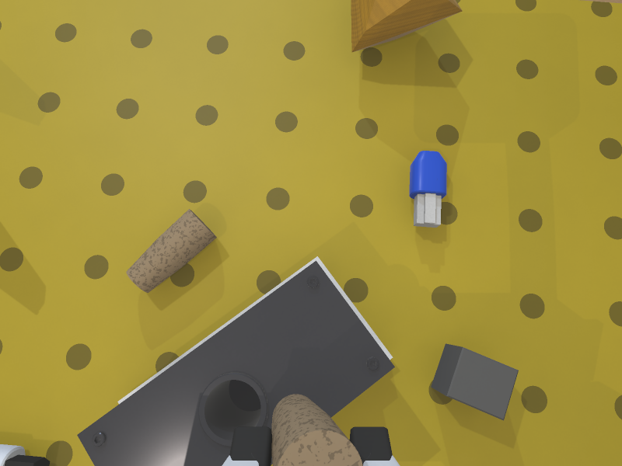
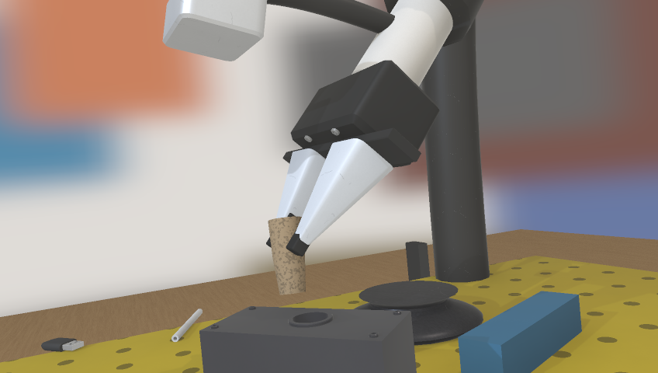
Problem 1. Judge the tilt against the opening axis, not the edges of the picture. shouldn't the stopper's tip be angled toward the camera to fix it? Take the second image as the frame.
no
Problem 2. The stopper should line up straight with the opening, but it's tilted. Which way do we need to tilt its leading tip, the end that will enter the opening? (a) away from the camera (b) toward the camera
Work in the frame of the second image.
a
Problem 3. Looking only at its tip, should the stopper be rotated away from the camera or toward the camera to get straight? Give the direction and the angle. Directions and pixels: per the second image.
Away from the camera, 10°
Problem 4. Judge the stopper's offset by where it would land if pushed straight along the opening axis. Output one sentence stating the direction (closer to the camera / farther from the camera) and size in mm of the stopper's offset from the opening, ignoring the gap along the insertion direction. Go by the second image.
The stopper is 19 mm farther from the camera.
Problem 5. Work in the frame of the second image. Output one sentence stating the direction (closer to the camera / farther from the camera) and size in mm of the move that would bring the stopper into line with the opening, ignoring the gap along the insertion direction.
Move it 19 mm closer to the camera.
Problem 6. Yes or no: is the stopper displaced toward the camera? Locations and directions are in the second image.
No
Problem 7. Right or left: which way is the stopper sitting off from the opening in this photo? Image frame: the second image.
left
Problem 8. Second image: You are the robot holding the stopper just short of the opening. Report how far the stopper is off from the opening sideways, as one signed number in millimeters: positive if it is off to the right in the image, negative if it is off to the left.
-8 mm
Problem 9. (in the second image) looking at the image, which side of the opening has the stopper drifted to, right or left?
left
